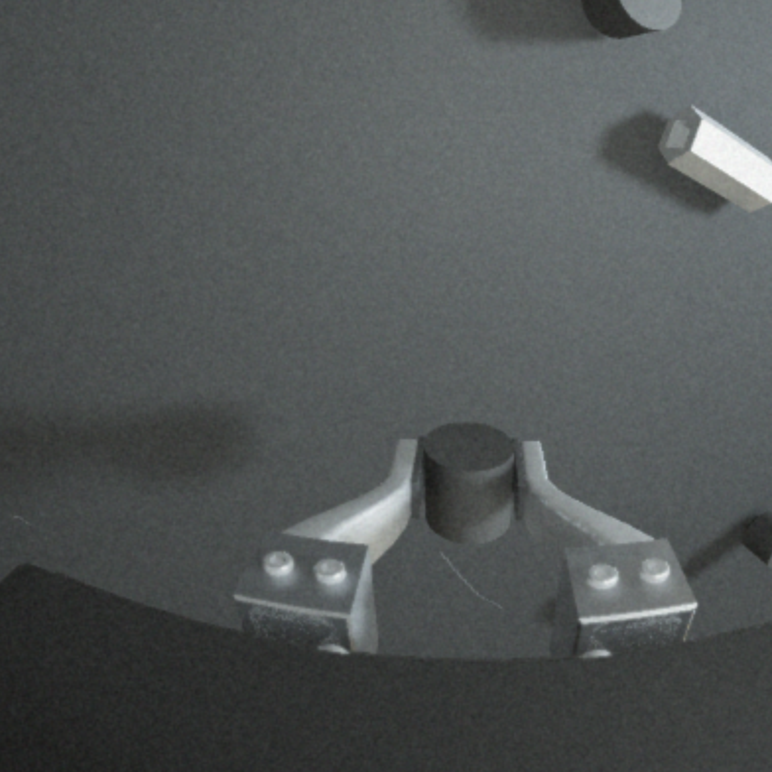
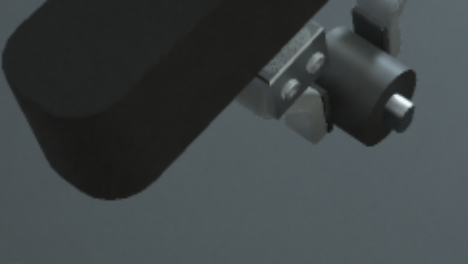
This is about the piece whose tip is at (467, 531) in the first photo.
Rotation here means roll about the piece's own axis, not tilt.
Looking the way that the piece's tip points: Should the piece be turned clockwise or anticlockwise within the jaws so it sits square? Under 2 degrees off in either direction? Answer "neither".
Clockwise
